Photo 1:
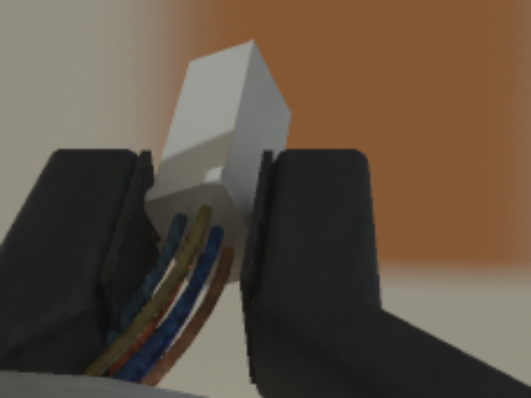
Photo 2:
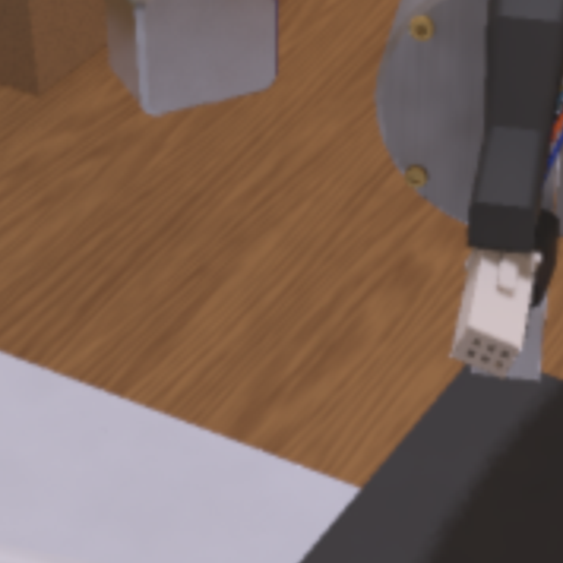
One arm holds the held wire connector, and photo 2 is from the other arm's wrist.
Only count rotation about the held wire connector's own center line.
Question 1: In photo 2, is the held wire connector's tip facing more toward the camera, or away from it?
toward
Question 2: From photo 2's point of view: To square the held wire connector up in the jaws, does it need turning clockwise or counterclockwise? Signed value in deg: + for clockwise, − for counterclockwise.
-20
